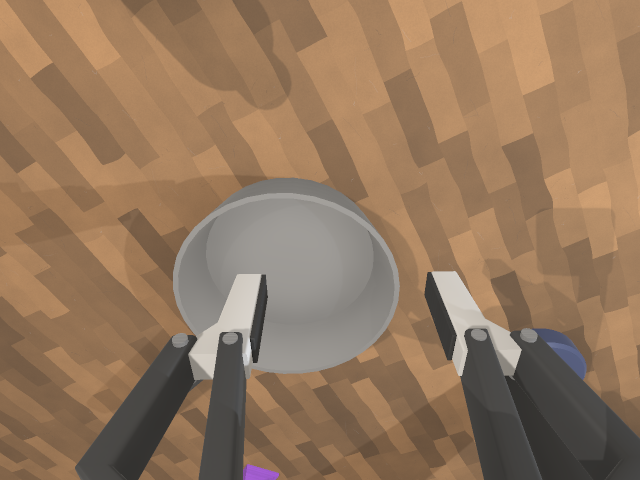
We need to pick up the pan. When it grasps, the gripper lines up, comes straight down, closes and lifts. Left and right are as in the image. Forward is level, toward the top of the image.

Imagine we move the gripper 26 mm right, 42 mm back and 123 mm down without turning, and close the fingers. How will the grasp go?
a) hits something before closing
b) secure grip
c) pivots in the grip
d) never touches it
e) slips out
c

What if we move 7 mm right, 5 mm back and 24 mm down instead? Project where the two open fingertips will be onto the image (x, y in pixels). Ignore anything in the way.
(288, 260) and (427, 258)

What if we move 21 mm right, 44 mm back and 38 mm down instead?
(319, 309) and (438, 307)

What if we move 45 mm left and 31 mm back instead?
(164, 345) and (309, 343)

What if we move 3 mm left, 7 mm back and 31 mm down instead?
(268, 255) and (402, 253)

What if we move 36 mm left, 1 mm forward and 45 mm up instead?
(128, 376) and (337, 373)

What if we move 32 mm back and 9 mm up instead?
(269, 361) and (420, 359)

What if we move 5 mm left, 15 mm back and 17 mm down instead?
(260, 291) and (400, 289)

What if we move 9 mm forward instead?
(265, 266) and (428, 263)
